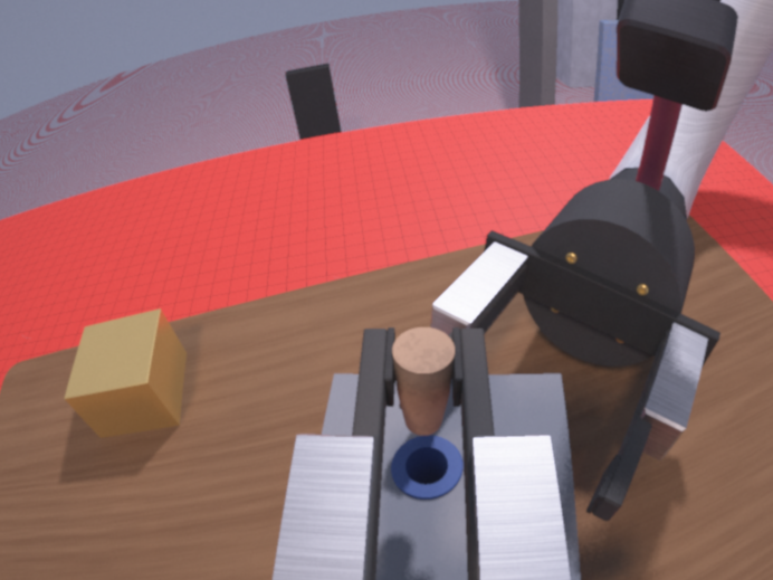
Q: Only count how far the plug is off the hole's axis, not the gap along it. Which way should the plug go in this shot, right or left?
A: It should go left.
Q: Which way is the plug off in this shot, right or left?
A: It's off to the right.
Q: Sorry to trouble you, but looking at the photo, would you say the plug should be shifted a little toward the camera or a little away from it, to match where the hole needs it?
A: away
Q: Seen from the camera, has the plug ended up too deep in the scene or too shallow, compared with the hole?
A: Too shallow
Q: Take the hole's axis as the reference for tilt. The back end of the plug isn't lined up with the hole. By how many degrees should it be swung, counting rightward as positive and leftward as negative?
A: -4°
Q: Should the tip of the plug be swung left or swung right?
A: It should be swung right.
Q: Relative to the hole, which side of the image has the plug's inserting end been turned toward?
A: Left
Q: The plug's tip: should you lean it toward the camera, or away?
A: away
